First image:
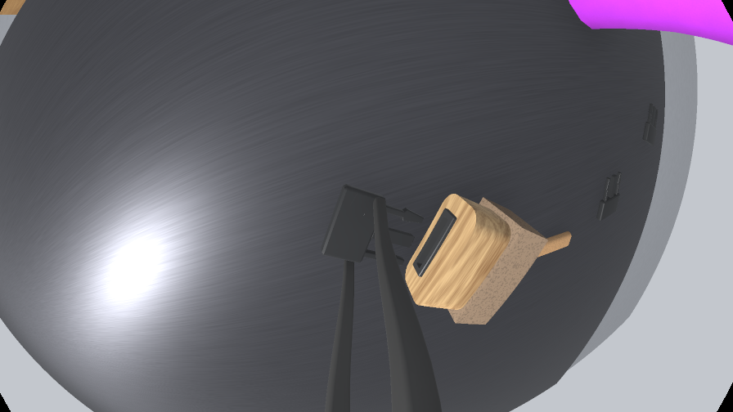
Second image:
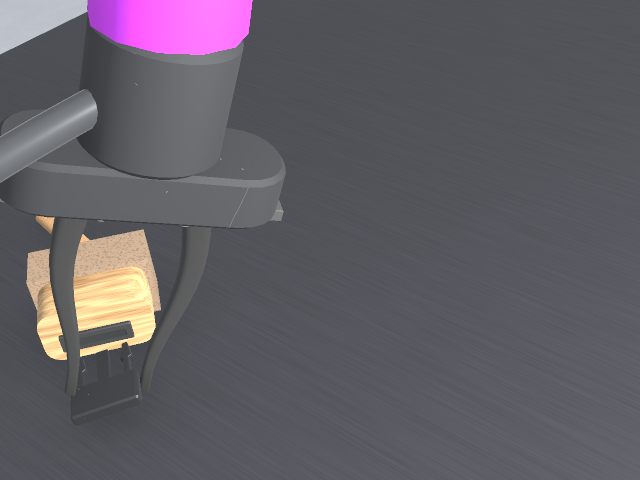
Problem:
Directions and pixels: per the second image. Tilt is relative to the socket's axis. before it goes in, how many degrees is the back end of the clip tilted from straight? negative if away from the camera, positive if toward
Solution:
+2°
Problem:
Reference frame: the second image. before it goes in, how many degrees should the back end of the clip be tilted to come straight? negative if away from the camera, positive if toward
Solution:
-2°
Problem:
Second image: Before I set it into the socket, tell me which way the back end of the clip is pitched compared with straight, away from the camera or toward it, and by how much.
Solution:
Toward the camera by 2°
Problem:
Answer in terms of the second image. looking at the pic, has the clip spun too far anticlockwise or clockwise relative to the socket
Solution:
anticlockwise
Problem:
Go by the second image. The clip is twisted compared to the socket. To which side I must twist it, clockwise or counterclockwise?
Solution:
Clockwise
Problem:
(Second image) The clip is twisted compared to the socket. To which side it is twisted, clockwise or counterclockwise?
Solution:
Counterclockwise
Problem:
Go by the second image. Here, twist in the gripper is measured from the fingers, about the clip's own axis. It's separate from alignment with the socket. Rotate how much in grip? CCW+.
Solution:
-27°
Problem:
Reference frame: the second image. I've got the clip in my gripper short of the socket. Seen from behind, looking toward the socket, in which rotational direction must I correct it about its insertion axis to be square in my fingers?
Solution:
Clockwise
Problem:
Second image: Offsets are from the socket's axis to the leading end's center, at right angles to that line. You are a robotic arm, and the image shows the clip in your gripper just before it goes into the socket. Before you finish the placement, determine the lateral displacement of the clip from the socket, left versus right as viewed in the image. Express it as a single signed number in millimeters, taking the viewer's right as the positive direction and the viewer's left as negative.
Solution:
+2.7 mm
